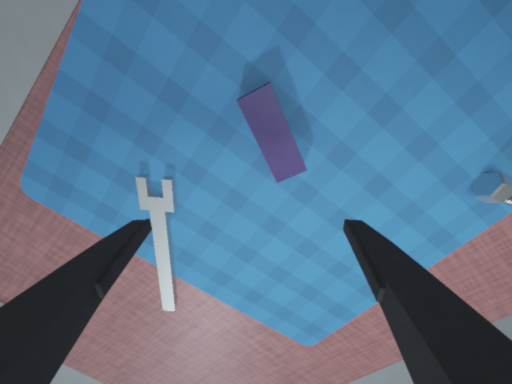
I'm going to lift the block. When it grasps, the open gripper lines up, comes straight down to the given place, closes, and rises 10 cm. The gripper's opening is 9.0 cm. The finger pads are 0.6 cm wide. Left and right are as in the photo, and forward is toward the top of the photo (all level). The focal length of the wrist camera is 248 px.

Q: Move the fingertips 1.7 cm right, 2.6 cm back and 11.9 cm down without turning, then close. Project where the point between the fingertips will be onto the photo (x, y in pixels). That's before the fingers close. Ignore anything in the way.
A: (273, 176)

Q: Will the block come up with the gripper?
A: No
